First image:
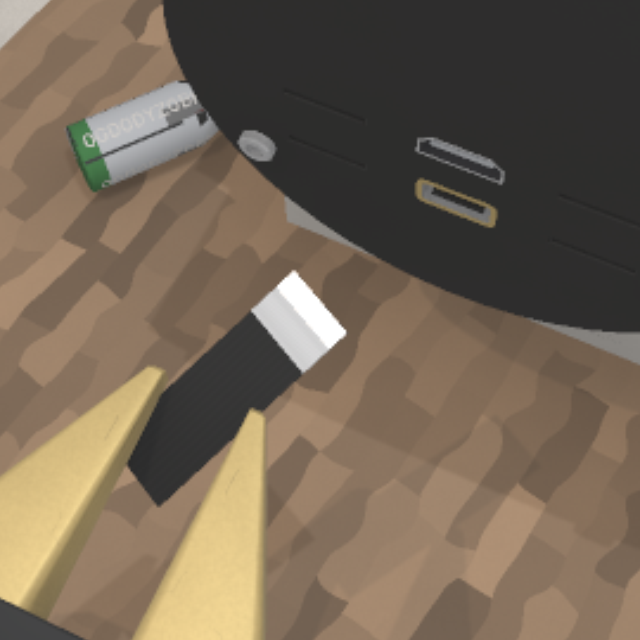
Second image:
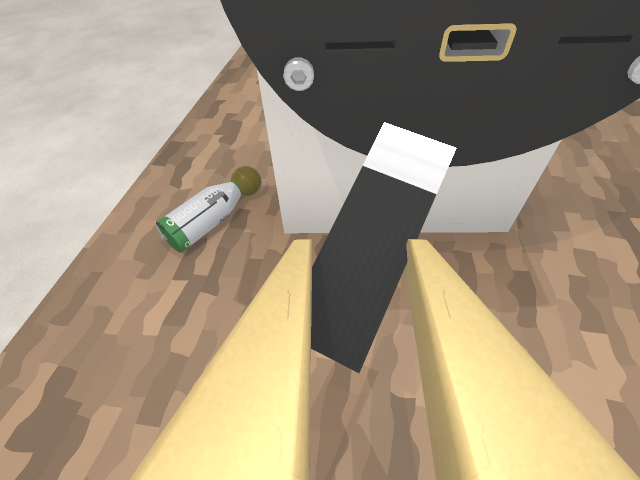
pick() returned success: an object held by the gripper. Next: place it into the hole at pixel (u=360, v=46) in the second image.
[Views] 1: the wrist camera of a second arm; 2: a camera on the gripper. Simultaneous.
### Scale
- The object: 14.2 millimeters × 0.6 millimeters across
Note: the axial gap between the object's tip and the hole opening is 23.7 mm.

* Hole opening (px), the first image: (326, 152)
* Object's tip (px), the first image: (320, 301)
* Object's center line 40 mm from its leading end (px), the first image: (147, 462)
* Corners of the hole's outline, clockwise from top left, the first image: (288, 135), (364, 165), (364, 169), (288, 139)
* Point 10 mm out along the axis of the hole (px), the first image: (301, 196)
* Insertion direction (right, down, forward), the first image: [0.42, -0.74, 0.53]
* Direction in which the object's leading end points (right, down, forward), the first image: [0.74, -0.68, 0.02]
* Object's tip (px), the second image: (419, 135)
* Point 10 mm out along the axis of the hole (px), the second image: (363, 67)
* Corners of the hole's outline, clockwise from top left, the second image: (326, 43), (395, 42), (394, 48), (326, 50)
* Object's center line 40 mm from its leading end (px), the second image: (326, 334)
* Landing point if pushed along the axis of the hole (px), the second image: (402, 76)
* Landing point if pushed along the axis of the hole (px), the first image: (378, 192)

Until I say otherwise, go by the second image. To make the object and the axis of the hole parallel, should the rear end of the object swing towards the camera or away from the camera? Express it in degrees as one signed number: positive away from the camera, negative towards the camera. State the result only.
-15

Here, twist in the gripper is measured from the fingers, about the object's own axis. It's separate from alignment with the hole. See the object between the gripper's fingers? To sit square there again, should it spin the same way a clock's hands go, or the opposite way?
It should spin the same way as a clock's hands, by 5°.

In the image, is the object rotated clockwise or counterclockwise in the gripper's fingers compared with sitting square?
counterclockwise

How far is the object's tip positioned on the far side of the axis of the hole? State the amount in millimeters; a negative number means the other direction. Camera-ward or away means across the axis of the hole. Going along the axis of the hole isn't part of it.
9.4

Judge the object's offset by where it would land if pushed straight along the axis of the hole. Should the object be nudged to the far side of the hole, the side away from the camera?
No

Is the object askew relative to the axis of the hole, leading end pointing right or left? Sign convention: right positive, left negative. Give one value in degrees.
32
